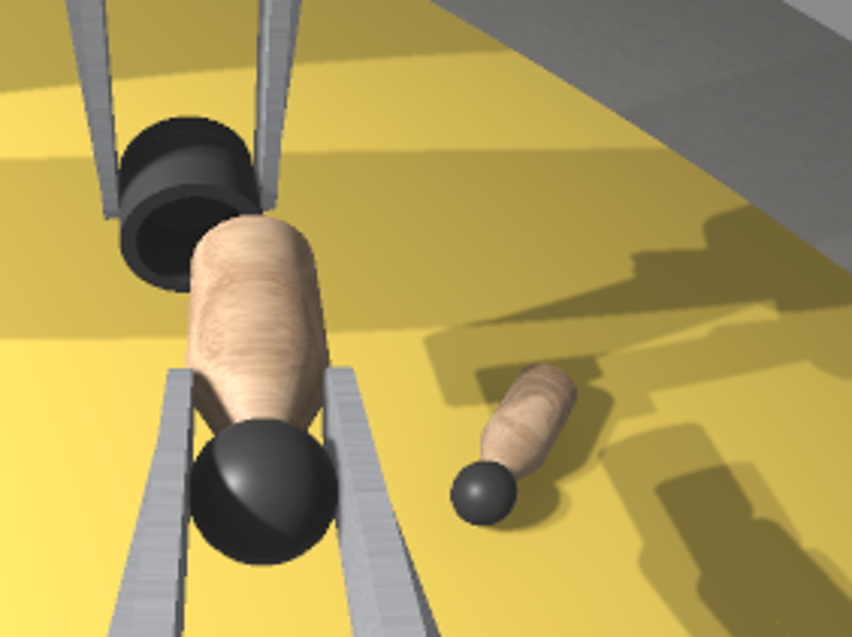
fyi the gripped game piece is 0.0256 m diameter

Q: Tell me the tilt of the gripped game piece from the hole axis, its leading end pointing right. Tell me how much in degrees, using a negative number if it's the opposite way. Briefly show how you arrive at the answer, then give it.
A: Leading end at (253, 266)
50 mm back along its center line: (261, 442)
If it were straight, that would be at (290, 469)
The difference has a component of 26.0 px left
At about 6.11 px/mm, that's 26.0 / 6.11 = 4.3 mm
Its back end leans asin(4.3 / 50) = 5° that way, so its leading end points right
Final answer: 5
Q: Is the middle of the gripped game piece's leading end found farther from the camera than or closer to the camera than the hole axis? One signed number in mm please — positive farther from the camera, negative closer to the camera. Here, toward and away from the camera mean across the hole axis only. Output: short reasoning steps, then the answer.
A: Leading end at (253, 266), hole at (193, 241)
Gap along the axis ≈ 30.2 mm
Pushed straight in, it lands at (237, 177)
Its miss has a component of 57.1 px closer to the camera
Scale that way ≈ 3.15 px/mm
Offset = 57.1 / 3.15 = 18.1 mm
Final answer: -18.1
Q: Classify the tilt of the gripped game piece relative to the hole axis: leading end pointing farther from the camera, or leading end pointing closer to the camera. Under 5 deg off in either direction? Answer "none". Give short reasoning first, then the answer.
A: If it were straight, the gripped game piece would be seen about 45° from end-on
It's seen about 35° from end-on
Its back end leans 45 - 35 = 10° closer to the camera, so its leading end points farther from the camera
Final answer: farther
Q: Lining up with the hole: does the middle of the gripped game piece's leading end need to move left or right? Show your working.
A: Leading end at (253, 266), hole at (193, 241)
Gap along the axis ≈ 30.2 mm
Pushed straight in, it lands at (237, 177)
Its miss has a component of 52.5 px right
Scale that way ≈ 4.15 px/mm
Offset = 52.5 / 4.15 = 12.7 mm
Final answer: left
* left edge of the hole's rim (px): (136, 249)
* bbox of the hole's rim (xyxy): [135, 196, 250, 282]
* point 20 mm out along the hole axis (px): (199, 299)
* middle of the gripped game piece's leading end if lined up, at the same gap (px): (203, 331)
